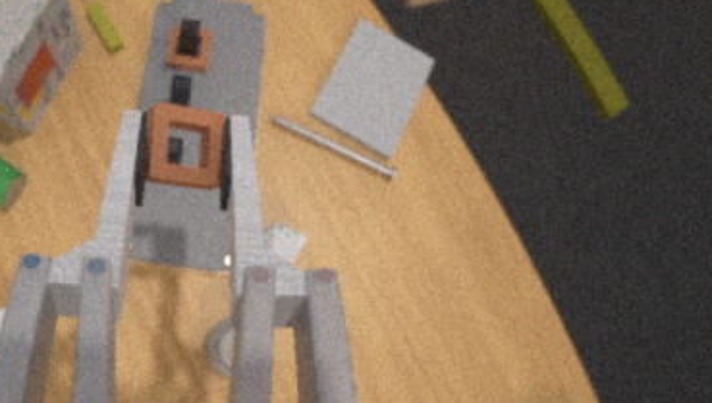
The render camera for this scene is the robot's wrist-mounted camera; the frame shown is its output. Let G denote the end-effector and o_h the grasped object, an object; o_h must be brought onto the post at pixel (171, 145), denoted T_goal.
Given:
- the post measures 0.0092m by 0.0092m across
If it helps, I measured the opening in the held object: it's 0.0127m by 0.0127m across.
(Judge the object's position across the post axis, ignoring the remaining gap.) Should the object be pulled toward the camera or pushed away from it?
pushed

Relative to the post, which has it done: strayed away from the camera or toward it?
toward

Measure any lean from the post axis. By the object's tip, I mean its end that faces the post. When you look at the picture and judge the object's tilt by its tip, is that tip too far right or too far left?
The tip is too far left.

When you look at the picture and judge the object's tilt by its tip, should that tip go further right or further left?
The tip should go further right.

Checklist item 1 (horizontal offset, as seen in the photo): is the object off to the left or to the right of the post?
Right

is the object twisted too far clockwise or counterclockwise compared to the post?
counterclockwise

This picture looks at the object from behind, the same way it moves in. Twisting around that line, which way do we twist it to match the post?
Clockwise.

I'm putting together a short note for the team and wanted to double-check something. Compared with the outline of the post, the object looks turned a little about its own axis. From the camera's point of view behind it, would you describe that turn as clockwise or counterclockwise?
Counterclockwise
